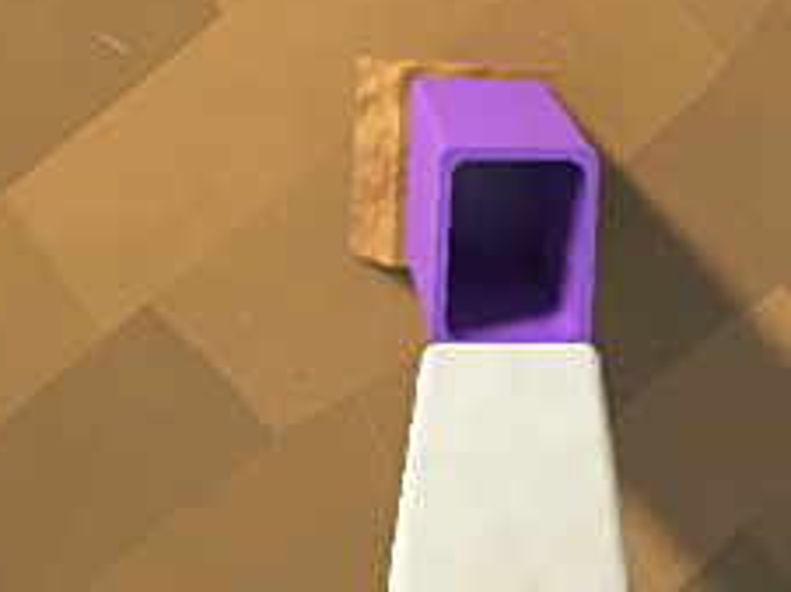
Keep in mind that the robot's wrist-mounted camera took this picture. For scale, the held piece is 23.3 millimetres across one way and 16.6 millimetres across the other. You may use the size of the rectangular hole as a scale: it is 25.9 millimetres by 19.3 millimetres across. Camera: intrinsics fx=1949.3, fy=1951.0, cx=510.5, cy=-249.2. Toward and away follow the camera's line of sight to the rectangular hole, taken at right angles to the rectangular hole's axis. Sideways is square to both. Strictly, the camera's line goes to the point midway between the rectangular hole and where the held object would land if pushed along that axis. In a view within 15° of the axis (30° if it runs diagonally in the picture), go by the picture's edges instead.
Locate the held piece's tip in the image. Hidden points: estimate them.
(511, 464)
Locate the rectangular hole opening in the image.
(515, 250)
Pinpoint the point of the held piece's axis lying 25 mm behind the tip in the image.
(511, 578)
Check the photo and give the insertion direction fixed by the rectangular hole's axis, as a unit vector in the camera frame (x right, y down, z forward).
[-0.14, -0.04, 0.99]
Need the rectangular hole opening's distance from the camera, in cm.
28.4 cm
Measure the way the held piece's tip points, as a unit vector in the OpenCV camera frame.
[0.00, 0.00, 1.00]
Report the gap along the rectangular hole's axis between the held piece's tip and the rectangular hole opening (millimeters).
91.3 mm
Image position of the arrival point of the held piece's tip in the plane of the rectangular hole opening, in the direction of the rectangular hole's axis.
(422, 203)
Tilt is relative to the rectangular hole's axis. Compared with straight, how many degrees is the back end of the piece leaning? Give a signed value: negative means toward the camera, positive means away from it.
-5°
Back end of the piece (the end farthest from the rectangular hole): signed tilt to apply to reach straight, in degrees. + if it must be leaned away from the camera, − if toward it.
5°
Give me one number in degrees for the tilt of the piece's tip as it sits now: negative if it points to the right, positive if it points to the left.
-6°
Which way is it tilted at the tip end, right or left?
right
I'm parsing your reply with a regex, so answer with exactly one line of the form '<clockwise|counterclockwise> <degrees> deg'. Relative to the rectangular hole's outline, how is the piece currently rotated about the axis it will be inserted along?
counterclockwise 3 deg
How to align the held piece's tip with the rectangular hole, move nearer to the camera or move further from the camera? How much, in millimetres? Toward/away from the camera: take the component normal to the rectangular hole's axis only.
further, 11.6 mm
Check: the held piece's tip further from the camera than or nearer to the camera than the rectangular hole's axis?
nearer
